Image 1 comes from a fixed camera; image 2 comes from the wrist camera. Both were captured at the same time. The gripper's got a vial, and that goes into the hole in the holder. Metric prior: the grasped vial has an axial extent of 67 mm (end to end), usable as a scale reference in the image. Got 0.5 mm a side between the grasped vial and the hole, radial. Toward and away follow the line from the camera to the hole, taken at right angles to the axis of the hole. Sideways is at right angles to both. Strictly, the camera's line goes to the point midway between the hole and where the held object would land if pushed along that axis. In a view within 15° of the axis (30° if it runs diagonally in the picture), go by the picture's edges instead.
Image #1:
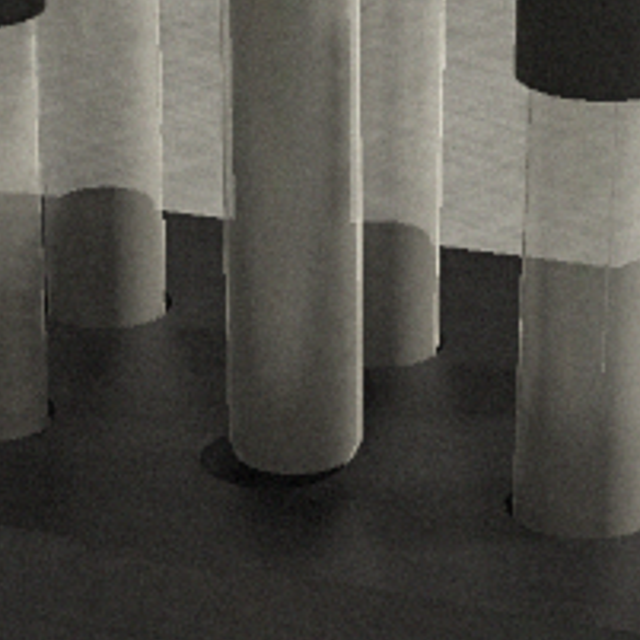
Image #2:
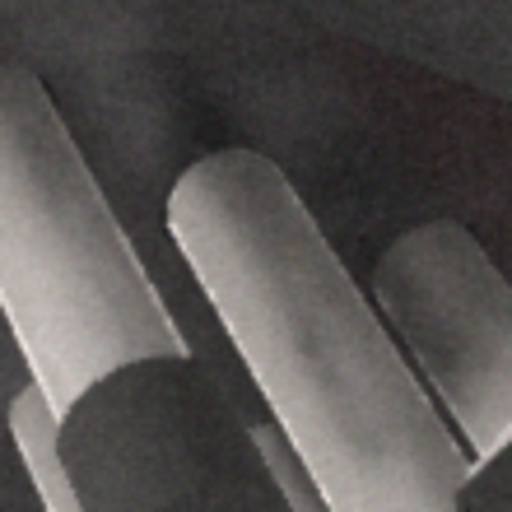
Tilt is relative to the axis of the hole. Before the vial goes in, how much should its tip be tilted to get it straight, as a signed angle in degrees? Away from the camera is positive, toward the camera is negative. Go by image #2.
+2°
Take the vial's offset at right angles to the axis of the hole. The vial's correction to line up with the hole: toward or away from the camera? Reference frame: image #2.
Away
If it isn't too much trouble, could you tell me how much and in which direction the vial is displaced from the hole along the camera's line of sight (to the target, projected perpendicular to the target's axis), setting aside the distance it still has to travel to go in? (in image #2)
3 mm toward the camera
